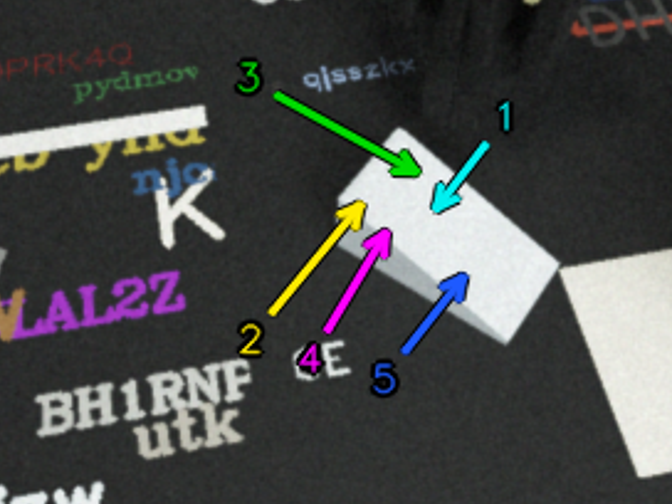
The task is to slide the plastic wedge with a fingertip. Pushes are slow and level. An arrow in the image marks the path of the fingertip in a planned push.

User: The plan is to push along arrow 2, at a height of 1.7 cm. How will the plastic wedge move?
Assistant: It slides, and turns clockwise by about 20° (seen from above).
